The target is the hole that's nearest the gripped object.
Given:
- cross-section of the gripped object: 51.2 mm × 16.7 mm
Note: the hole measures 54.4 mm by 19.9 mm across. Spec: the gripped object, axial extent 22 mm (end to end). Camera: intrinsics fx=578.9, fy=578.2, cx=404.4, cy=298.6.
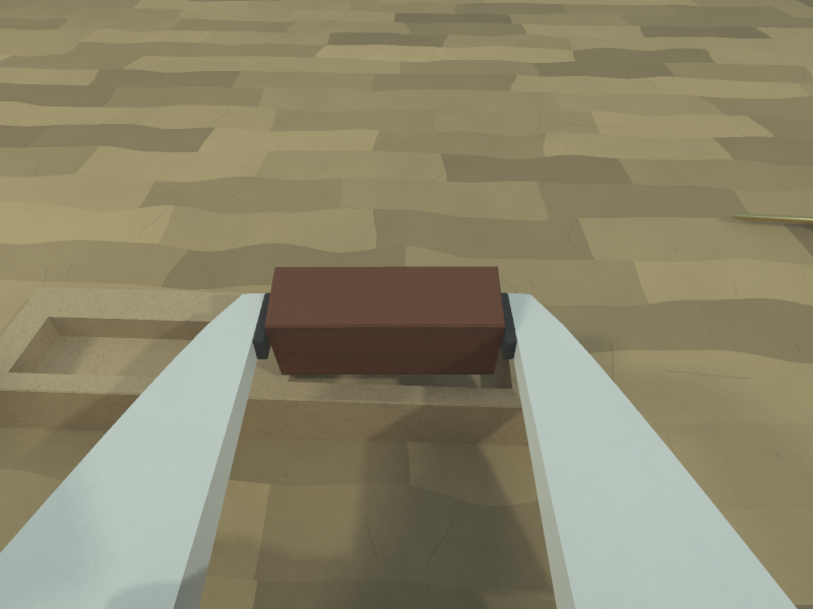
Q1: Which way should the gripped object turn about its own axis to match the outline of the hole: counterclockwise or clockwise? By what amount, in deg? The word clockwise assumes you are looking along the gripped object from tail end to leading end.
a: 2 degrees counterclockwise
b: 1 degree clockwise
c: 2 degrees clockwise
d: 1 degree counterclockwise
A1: c
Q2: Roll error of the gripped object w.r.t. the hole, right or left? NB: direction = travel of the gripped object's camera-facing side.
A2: right
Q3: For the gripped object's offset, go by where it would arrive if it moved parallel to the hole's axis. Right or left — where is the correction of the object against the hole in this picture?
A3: Right
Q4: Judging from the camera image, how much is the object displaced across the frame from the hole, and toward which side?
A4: 3 mm toward the left
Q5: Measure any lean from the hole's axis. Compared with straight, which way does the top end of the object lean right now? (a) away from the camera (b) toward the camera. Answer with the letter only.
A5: b
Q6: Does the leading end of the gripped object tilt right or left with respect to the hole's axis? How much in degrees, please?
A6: 0 degrees
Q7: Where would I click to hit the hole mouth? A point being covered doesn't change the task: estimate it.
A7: (401, 354)
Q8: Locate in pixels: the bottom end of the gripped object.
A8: (388, 346)
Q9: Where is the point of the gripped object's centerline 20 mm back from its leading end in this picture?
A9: (385, 299)
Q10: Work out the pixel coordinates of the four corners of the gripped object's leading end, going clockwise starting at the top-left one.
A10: (292, 320), (485, 320), (490, 373), (284, 373)
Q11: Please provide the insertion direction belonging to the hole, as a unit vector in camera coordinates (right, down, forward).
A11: [0.00, 0.74, 0.67]
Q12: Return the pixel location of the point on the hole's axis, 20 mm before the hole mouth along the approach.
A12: (401, 296)
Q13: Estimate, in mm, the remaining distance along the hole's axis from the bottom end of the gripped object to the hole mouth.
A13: 3 mm
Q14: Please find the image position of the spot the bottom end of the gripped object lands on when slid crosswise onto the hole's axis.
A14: (401, 346)
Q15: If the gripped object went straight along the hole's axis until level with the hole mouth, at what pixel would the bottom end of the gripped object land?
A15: (388, 355)
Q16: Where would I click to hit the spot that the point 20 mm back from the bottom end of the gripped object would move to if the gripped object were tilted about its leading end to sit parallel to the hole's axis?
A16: (386, 286)
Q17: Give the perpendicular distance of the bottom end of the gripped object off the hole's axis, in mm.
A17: 3 mm
